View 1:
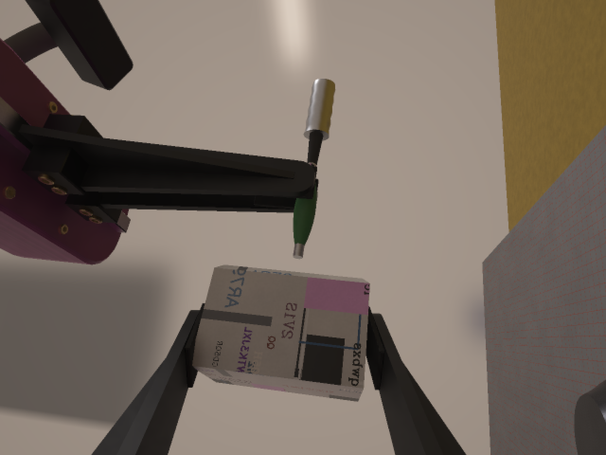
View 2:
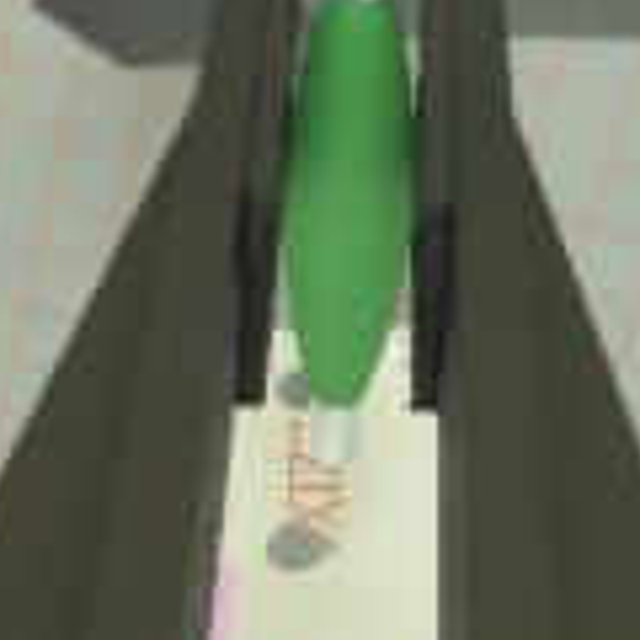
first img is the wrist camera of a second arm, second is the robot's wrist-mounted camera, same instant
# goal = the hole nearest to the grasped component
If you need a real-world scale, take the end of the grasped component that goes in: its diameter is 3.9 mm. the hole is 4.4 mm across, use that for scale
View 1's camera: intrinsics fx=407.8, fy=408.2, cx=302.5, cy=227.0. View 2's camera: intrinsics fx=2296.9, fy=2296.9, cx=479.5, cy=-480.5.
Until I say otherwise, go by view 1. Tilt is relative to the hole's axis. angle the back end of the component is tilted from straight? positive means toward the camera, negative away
+3.9°

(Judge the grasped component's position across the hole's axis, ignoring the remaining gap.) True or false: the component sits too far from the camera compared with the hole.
False

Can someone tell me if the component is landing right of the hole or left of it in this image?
It's landing left of it.

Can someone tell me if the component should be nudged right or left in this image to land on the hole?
It should be nudged right.

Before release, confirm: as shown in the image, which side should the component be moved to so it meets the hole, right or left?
Right
